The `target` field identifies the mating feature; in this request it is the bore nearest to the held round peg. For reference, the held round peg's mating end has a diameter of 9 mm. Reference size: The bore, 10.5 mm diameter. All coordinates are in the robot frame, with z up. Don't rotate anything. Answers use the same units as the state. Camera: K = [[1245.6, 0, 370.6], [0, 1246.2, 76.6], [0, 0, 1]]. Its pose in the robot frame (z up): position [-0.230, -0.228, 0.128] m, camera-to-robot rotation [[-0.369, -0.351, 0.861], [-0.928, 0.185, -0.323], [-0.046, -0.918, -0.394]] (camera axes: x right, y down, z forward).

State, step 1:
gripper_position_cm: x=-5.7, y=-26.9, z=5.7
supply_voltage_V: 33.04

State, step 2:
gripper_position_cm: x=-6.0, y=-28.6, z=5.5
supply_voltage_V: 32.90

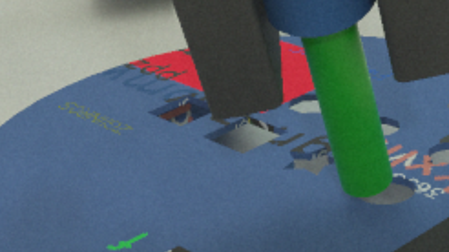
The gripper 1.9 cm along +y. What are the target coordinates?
x=-6.0, y=-26.7, z=5.5

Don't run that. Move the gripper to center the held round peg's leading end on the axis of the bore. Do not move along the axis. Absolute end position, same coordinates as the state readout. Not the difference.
x=-5.8, y=-29.0, z=5.5
